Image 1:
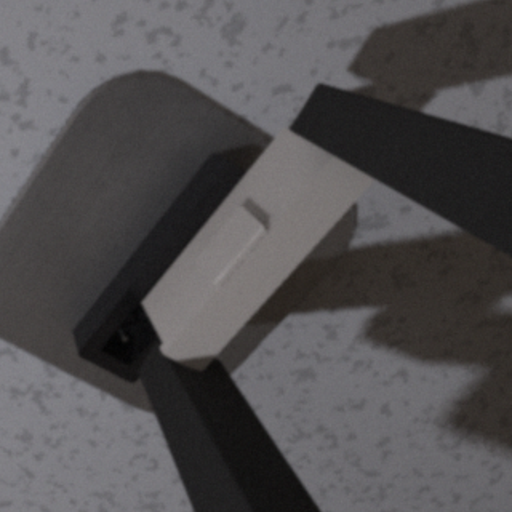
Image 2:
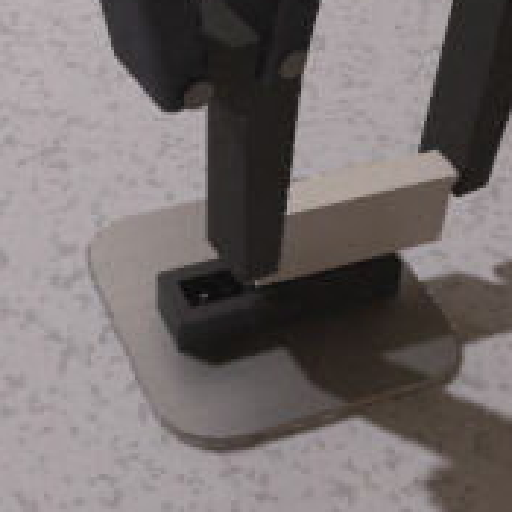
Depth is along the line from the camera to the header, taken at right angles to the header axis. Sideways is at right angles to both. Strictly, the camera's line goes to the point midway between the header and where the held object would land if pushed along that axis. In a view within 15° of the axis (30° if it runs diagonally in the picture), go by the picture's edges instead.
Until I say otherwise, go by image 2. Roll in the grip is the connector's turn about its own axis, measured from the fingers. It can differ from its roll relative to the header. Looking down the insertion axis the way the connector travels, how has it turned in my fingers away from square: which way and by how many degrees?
Clockwise, 9 degrees
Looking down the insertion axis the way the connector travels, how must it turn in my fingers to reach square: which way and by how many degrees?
Counterclockwise, 9 degrees
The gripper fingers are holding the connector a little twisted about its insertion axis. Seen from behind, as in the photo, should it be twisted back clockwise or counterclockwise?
Counterclockwise
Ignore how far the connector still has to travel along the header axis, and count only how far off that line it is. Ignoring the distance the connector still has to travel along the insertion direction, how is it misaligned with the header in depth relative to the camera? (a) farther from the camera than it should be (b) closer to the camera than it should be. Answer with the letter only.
a
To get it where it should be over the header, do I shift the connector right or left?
left
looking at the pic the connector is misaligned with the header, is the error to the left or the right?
to the right
